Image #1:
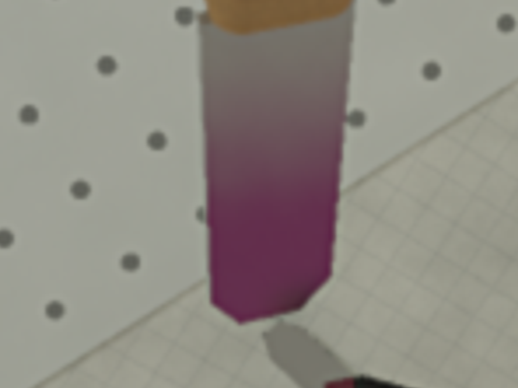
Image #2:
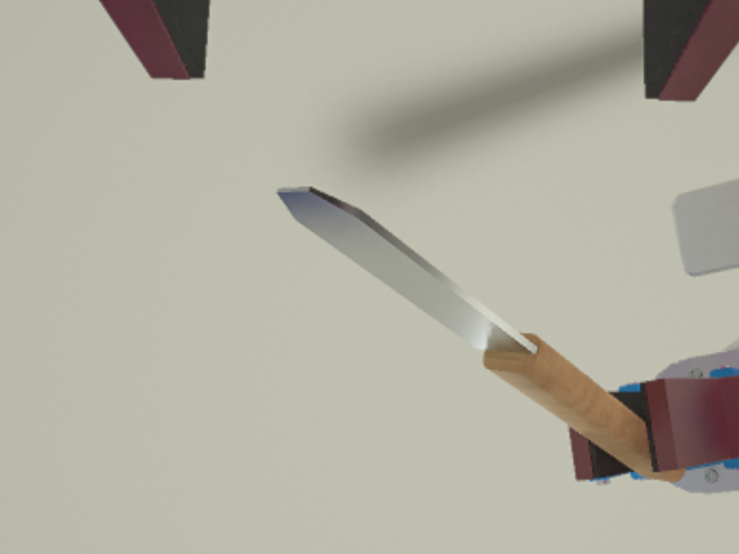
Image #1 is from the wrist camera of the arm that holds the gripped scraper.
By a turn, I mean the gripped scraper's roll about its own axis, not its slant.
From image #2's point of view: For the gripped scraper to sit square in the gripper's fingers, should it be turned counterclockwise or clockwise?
Counterclockwise

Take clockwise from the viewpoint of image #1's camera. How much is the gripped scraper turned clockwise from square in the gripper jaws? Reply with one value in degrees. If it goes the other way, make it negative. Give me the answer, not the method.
-16
